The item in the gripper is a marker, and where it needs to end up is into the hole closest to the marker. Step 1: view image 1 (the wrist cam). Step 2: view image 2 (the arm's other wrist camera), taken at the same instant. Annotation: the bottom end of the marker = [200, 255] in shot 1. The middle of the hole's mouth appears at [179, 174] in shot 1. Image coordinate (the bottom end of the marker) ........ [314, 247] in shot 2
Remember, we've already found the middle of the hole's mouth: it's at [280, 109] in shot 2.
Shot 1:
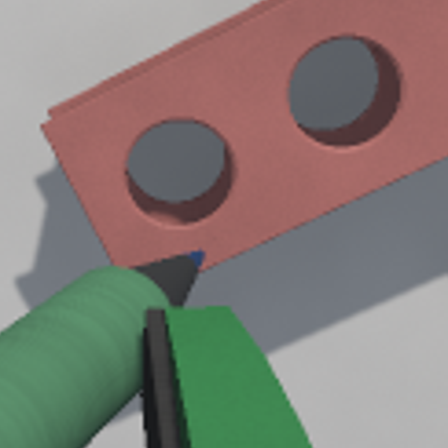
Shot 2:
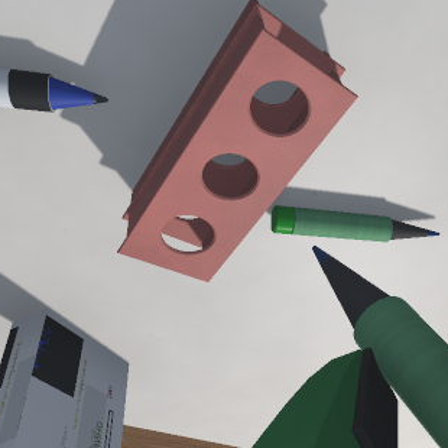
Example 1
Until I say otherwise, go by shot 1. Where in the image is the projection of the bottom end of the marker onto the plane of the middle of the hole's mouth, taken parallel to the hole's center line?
[180, 165]
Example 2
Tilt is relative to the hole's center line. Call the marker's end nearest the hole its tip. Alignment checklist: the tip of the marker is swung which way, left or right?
right
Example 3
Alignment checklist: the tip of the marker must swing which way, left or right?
left
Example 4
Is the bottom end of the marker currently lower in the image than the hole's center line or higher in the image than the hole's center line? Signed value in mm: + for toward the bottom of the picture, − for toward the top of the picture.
-2.1
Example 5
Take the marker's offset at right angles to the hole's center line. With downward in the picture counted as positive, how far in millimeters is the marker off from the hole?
-2.1 mm
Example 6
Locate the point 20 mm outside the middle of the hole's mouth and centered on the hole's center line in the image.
[183, 192]
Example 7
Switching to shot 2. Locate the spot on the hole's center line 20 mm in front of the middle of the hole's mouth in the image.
[286, 136]
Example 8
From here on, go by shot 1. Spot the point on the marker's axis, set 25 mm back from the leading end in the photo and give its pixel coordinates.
[148, 298]
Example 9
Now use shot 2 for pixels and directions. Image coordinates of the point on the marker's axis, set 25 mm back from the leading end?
[356, 294]
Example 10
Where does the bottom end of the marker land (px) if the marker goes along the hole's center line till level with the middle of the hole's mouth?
[282, 113]
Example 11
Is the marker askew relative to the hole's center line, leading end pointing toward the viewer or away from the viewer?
away
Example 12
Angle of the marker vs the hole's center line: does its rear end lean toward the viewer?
yes
